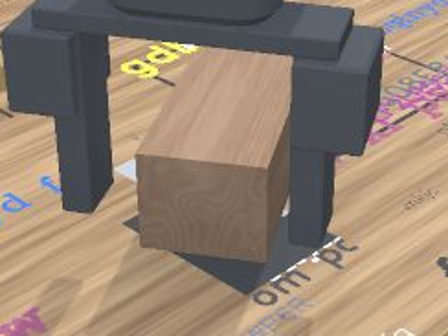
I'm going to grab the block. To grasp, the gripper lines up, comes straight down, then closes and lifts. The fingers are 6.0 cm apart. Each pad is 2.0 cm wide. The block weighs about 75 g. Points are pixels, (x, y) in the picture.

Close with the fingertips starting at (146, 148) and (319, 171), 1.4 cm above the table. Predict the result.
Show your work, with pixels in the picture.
Way in: clear.
The fingers overlap it by 2.0 cm from their tips.
Width at the pads: 4.1 cm
Once gripped, the pads press on it head-on.
Weight: about 75 g
Center of mass: (232, 139), 0.8 cm horizontally from the middle of where it's gripped
The pads can hold that.
Answer: It's held firmly, and lifts cleanly.
